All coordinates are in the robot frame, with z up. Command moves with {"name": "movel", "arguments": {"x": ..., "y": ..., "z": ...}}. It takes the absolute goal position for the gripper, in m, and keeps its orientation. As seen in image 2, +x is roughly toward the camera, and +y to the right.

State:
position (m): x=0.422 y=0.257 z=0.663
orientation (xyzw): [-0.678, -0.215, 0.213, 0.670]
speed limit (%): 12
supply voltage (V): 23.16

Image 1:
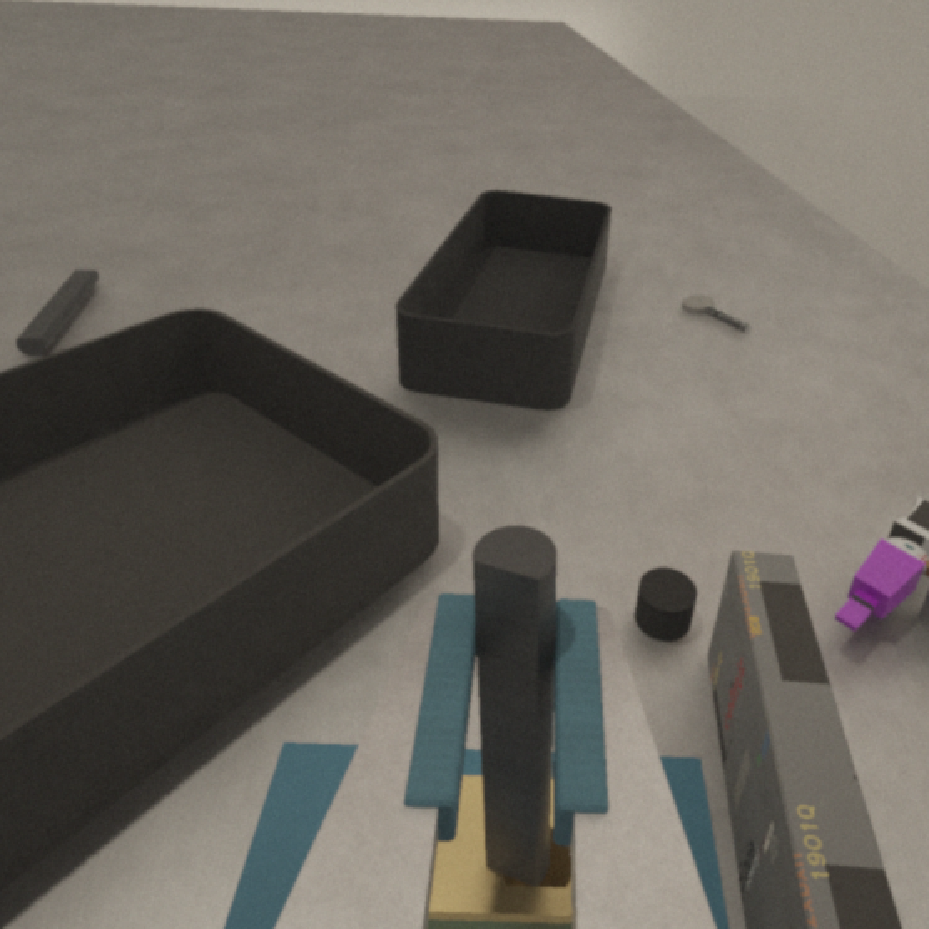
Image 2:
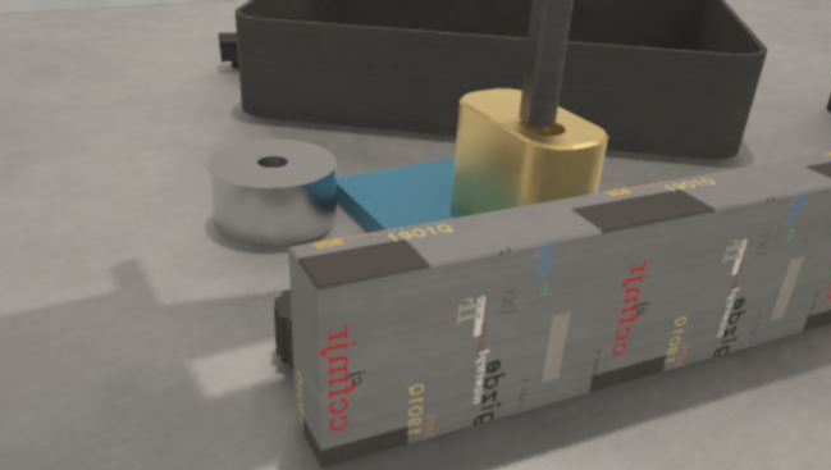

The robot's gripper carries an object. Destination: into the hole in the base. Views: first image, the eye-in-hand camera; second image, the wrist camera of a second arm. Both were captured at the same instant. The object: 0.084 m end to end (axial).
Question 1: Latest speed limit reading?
12%
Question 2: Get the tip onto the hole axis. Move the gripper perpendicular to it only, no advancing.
{"name": "movel", "arguments": {"x": 0.425, "y": 0.259, "z": 0.663}}
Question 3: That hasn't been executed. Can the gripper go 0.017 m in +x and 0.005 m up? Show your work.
Now at x=0.422 y=0.257 z=0.663
Move by x=0.017 y=0.000 z=0.005
x: 0.422 + 0.017 = 0.439
y: 0.257 + 0.000 = 0.257
z: 0.663 + 0.005 = 0.668
So: {"name": "movel", "arguments": {"x": 0.439, "y": 0.257, "z": 0.668}}
